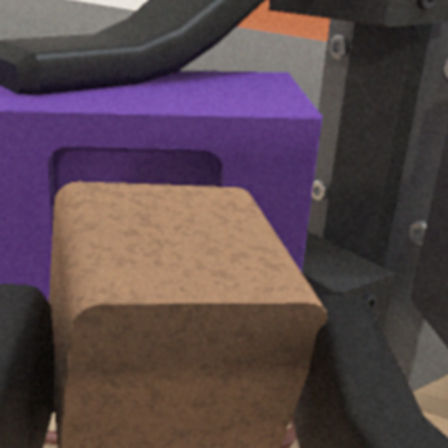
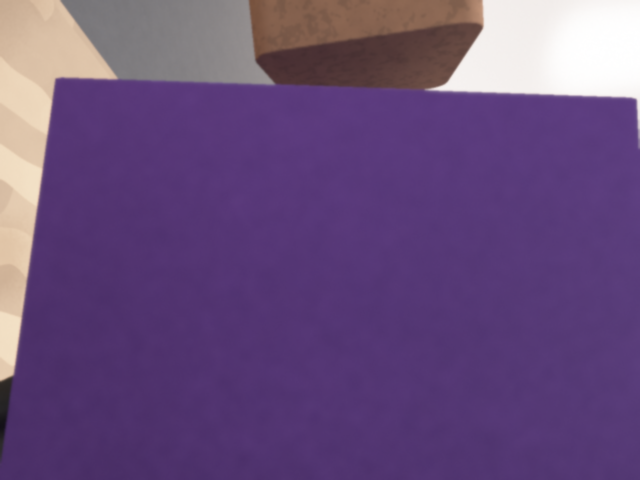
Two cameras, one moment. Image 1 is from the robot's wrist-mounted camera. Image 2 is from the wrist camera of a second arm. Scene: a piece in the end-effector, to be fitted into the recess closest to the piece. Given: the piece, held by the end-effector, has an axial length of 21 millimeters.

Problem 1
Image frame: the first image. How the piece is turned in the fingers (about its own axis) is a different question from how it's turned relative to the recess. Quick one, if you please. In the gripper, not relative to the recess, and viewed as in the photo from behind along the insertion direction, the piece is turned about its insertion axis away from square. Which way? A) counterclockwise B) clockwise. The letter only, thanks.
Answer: B
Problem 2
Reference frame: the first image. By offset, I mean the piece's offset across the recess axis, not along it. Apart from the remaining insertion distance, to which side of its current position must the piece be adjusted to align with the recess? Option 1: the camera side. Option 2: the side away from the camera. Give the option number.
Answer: 2
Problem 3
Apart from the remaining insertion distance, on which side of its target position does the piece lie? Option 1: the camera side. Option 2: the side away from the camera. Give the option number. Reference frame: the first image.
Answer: 1
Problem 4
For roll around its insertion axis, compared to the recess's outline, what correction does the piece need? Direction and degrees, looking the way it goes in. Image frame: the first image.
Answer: Counterclockwise 7°
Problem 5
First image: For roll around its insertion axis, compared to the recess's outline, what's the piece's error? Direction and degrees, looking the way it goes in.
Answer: Clockwise 7°
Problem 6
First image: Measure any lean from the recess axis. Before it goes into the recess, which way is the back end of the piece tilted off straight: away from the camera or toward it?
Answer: The back end is tilted 6° away from the camera.
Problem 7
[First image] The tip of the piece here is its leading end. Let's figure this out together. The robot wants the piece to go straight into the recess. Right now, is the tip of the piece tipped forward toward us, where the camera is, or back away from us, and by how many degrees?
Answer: Forward toward us, 6 degrees.
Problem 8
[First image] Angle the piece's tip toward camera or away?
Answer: away
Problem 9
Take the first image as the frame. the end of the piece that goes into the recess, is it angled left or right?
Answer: left
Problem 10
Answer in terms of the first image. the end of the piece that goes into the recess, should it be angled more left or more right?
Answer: right
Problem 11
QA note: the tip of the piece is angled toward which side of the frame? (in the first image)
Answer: Left
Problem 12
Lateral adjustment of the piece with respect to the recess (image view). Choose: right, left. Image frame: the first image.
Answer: Left
